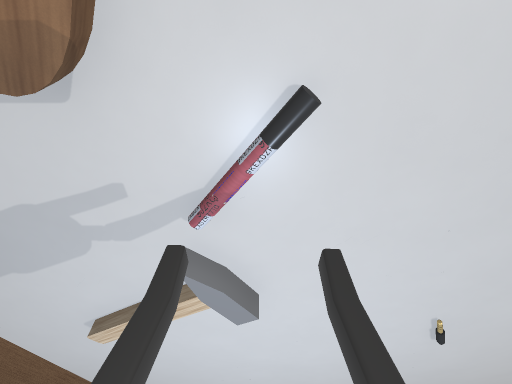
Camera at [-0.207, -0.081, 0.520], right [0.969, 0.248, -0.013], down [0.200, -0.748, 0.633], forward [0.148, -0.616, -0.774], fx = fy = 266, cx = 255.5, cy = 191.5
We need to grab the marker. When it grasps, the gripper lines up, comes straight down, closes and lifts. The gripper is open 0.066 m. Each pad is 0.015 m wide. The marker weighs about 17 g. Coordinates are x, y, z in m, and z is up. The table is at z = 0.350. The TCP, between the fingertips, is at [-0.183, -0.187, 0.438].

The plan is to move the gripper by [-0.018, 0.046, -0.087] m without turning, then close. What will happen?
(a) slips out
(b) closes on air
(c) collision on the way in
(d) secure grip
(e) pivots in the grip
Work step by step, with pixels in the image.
Open fingertips: [194, 94] and [298, 96]
Their height above the table: 0.001 m
Way in: a finger hits the marker at [300, 113].
Answer: c

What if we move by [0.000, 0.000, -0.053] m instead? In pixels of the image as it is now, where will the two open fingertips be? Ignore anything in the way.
[204, 188] and [305, 190]

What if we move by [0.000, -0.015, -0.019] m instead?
[191, 243] and [304, 246]
